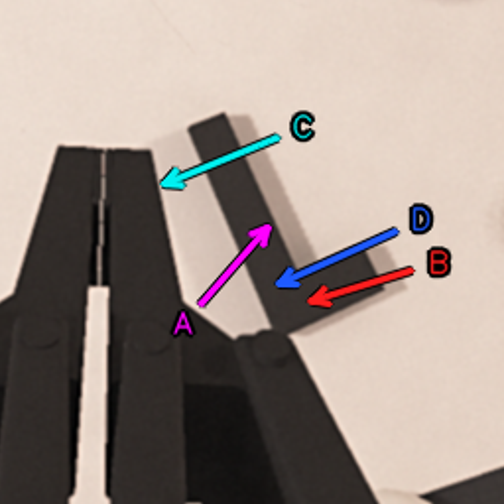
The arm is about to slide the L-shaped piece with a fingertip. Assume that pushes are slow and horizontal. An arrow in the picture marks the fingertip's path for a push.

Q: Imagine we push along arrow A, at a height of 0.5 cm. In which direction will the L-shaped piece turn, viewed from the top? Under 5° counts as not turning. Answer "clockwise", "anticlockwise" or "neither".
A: neither
